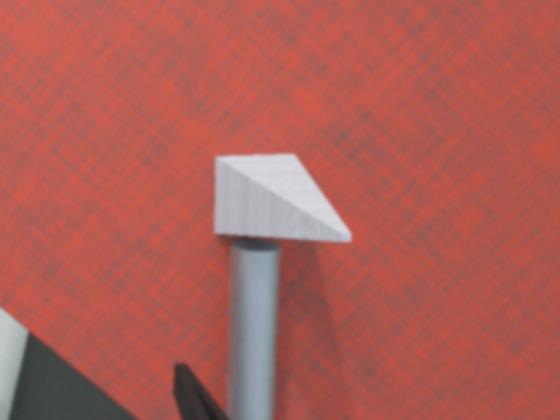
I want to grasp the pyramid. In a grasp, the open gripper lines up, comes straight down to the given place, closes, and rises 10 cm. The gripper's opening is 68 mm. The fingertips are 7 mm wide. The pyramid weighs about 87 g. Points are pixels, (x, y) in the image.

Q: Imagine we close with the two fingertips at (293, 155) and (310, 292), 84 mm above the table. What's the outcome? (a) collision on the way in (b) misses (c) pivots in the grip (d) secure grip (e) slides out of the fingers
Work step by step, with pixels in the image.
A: Way in: clear.
The fingers overlap it by 18 mm from their tips.
Width at the pads: 14 mm
Once gripped, the pads press on it about 15° from head-on.
Weight: about 87 g
Center of mass: (271, 202), 5 mm horizontally from the middle of where it's gripped
The pads can hold that.
Answer: d
